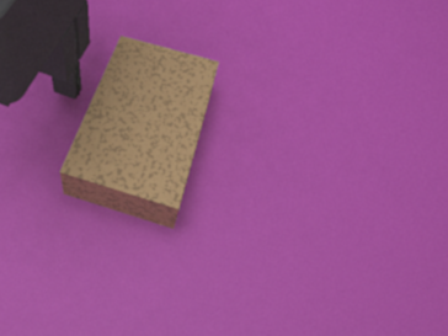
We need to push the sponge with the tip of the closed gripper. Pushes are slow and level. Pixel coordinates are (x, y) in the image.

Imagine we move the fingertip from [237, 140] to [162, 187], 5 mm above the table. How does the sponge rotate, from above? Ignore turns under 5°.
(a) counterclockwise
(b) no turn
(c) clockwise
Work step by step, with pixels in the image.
In the image, it goes mostly left.
The center of mass is at [145, 124]. Projected to the push's height, it's at [144, 132].
The push's line passes below the center of mass.
Pushing left, below the center of mass, turns it clockwise.
Answer: c
